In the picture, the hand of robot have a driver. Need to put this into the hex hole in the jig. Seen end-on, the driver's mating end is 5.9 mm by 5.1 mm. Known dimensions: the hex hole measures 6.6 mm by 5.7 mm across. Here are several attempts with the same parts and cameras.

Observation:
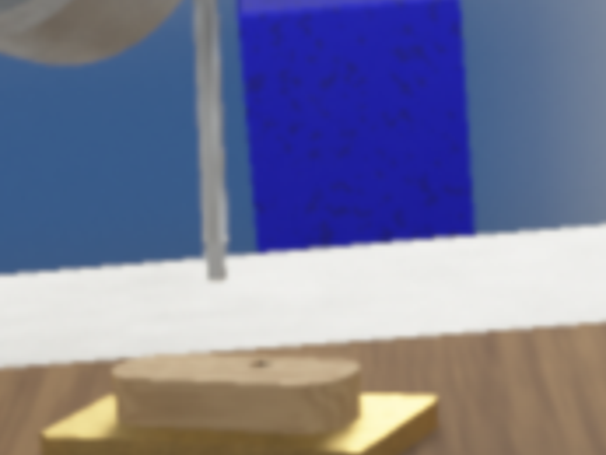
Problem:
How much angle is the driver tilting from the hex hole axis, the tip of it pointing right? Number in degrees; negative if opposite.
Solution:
-3
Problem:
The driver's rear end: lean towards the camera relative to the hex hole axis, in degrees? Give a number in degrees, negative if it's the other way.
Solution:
0
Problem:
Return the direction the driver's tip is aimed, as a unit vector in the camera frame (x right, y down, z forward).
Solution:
[0.04, 0.97, 0.26]
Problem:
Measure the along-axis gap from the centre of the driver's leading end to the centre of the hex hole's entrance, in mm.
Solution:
22.8

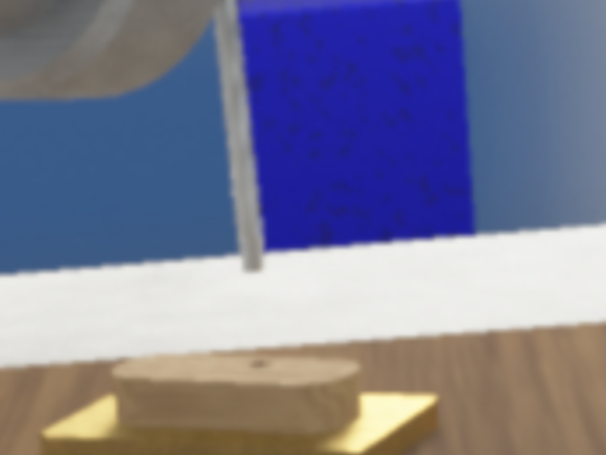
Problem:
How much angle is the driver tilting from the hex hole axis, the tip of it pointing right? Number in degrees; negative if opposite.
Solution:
+1
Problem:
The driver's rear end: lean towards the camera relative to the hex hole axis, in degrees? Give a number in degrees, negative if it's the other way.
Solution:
+2
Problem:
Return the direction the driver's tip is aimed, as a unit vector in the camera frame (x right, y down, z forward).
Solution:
[0.11, 0.95, 0.28]
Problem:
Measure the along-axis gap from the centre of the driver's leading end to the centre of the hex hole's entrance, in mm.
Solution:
23.8

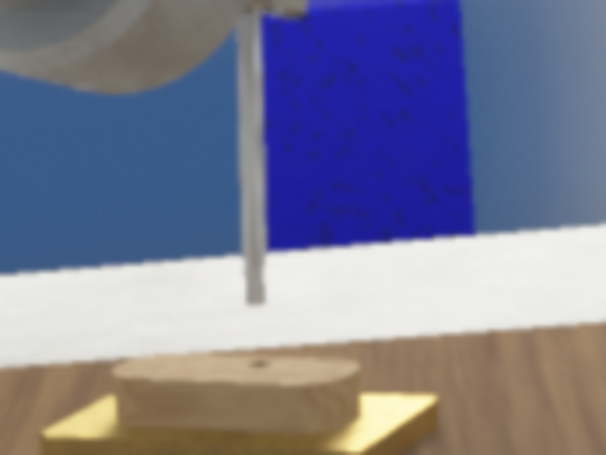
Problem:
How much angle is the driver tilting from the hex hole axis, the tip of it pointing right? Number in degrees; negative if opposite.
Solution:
-3
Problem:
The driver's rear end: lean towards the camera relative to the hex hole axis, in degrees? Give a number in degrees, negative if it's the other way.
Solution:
+2
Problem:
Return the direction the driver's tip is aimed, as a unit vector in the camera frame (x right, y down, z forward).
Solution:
[0.03, 0.96, 0.29]
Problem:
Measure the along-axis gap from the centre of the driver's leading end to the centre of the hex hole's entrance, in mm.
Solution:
15.8

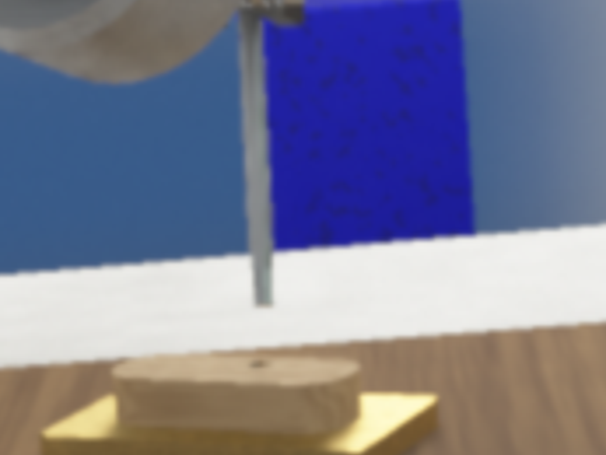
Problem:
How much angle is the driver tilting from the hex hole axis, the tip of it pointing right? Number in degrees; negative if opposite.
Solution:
-2
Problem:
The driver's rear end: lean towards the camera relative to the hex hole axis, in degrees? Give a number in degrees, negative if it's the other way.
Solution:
-17
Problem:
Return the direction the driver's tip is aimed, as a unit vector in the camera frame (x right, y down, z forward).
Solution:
[0.05, 1.00, -0.04]
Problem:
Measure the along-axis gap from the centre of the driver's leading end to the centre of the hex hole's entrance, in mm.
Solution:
15.1

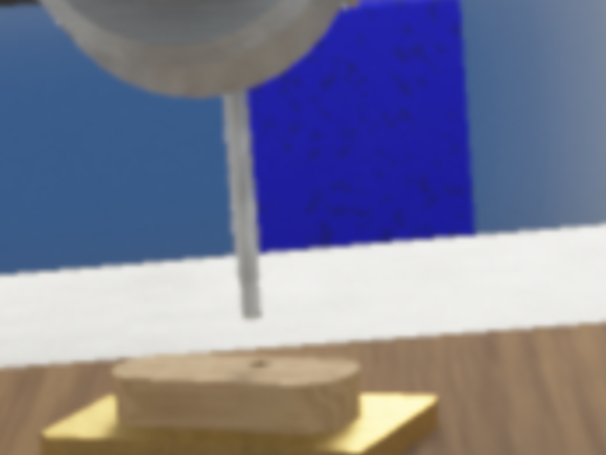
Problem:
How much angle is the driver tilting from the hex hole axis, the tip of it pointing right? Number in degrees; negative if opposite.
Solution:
-1
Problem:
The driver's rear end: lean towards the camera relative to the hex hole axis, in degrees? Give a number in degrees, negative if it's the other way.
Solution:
-1
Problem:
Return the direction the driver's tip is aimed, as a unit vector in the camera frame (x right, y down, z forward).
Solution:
[0.08, 0.97, 0.23]
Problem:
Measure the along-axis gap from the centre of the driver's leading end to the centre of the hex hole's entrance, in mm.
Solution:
11.0

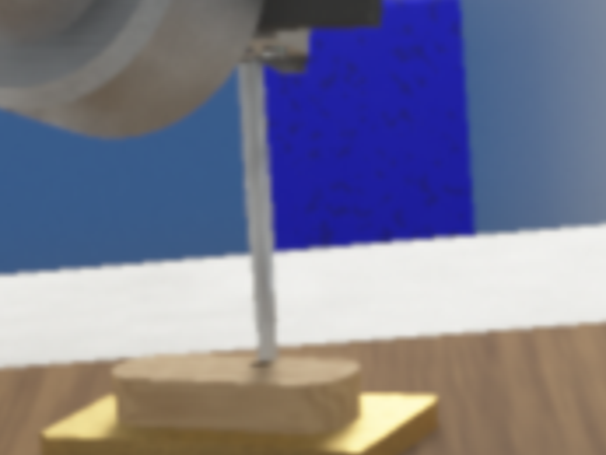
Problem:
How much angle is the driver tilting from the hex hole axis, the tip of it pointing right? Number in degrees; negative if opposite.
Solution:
-1
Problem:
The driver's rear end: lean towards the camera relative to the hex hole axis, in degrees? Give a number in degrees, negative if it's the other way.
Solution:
-3
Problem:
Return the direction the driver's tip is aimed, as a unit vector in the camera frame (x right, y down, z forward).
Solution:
[0.07, 0.98, 0.21]
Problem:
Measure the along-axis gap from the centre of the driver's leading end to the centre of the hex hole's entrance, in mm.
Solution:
1.1

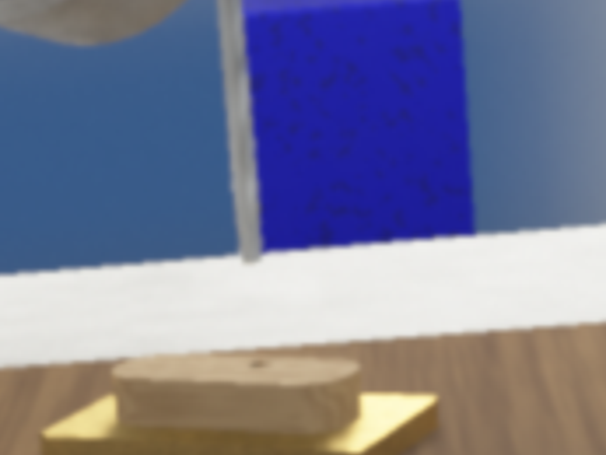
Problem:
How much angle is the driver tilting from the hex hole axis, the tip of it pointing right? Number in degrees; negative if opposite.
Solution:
0
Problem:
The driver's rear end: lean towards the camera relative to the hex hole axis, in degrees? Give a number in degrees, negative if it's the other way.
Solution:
0
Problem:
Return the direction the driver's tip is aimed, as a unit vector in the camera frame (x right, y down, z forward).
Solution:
[0.09, 0.96, 0.26]
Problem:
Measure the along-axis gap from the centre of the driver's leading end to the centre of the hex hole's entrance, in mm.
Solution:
26.7
